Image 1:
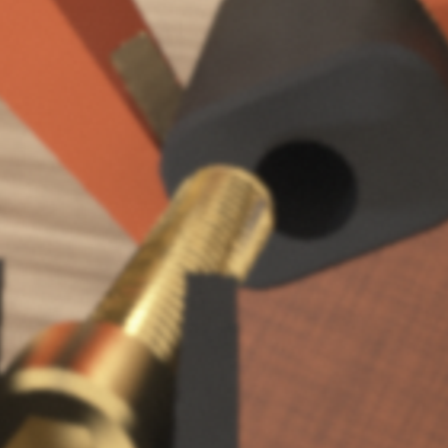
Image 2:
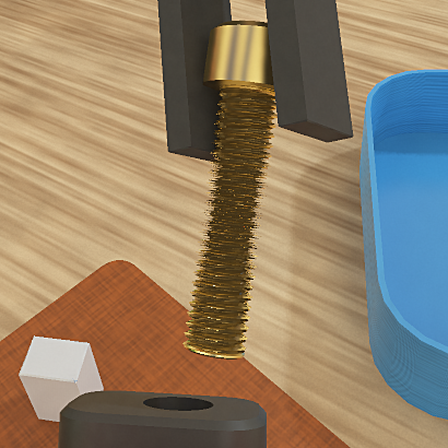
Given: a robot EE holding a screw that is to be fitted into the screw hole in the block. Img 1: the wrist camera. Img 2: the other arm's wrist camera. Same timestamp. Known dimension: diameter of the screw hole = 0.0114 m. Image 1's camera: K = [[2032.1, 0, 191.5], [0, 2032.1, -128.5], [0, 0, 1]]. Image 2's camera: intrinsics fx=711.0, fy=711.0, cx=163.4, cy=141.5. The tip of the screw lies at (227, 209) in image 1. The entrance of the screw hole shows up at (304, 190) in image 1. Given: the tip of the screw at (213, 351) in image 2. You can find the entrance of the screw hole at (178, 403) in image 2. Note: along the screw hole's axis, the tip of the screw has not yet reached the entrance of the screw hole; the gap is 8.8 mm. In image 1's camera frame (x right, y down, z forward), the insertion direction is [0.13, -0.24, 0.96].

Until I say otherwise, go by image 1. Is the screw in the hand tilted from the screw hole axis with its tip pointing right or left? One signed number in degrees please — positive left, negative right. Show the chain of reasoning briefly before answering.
Tip at (227, 209)
30 mm back along its center line: (138, 343)
If it were straight, that would be at (186, 349)
The difference has a component of 48.8 px left
At about 11.6 px/mm, that's 48.8 / 11.6 = 4.2 mm
Its tail end leans asin(4.2 / 30) = 8° that way, so its tip points right
=> -8
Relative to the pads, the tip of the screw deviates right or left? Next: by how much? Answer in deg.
15° right
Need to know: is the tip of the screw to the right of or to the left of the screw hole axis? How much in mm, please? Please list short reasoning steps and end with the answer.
Tip at (227, 209), screw hole at (304, 190)
Gap along the axis ≈ 8.8 mm
Pushed straight in, it lands at (236, 176)
Its miss has a component of 68.9 px left
Scale that way ≈ 9.62 px/mm
Offset = 68.9 / 9.62 = 7.2 mm
=> 7.2 mm left
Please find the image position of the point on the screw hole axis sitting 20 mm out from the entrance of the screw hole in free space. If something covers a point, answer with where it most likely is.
(287, 273)
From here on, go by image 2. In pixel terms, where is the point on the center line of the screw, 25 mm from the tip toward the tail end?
(235, 192)
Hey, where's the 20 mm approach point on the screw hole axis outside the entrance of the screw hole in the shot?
(181, 277)
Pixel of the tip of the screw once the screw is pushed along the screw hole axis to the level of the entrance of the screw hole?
(212, 410)
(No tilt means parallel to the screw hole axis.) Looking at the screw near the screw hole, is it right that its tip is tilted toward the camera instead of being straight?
No
